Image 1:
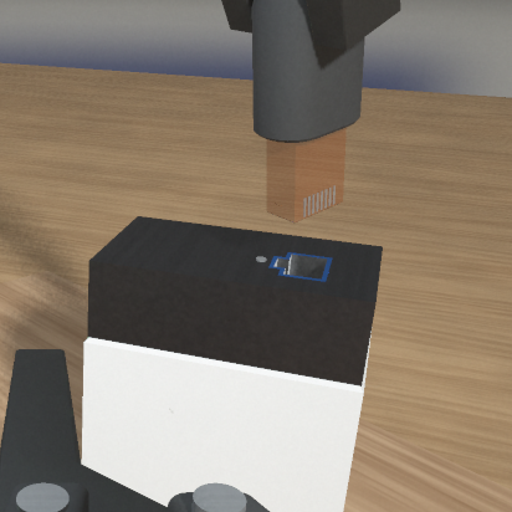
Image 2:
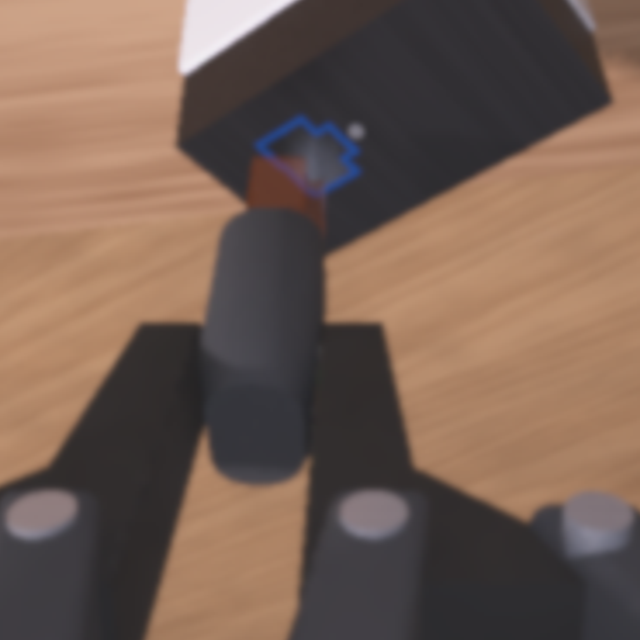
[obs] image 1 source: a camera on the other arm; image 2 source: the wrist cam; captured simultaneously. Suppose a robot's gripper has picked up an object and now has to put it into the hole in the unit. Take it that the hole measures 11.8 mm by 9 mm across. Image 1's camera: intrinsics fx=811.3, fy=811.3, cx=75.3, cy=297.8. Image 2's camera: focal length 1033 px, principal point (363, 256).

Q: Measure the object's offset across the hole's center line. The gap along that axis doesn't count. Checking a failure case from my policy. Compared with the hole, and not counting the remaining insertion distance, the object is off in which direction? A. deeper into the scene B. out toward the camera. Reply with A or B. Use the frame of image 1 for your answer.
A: B
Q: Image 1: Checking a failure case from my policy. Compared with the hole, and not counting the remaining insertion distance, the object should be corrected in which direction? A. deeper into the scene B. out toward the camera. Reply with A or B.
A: A
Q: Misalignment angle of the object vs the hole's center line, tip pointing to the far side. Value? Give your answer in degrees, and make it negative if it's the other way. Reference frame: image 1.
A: 9
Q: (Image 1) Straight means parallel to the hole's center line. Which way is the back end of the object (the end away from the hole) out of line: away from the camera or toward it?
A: Toward it
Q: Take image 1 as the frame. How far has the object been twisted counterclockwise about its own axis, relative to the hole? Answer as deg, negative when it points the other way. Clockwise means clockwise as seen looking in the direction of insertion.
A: -37
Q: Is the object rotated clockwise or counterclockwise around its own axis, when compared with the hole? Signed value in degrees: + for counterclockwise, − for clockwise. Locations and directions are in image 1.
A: -37
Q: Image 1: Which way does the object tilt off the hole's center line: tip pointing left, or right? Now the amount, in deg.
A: 5° right
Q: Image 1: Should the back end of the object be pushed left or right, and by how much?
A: Right, 5°
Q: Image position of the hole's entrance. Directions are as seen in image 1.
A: (305, 266)
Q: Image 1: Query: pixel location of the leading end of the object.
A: (304, 207)
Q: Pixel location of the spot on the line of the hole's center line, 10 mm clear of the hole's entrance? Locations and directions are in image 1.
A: (312, 215)
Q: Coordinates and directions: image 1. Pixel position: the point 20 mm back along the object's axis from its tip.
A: (307, 95)
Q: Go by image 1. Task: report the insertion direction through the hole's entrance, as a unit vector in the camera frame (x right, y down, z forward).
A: [-0.01, 0.92, 0.39]
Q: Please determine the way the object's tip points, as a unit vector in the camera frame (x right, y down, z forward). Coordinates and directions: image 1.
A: [0.12, 0.86, 0.50]
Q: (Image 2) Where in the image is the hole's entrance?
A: (308, 158)
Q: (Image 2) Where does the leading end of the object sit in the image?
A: (282, 195)
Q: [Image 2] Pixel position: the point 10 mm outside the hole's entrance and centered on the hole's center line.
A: (308, 209)
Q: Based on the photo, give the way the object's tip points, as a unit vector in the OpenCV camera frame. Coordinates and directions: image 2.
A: [0.00, -0.61, 0.79]
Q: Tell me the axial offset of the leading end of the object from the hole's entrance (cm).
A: 1.31
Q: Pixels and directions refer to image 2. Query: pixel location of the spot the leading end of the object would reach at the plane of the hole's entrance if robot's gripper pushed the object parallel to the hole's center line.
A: (283, 127)
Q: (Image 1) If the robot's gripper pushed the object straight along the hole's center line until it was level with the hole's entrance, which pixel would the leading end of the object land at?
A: (295, 277)
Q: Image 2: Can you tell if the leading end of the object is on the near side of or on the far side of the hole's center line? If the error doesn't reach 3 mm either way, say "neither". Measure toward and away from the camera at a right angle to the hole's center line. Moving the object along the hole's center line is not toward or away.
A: Near side
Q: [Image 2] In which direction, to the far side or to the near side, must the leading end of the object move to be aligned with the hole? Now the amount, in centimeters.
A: 0.58 cm to the far side
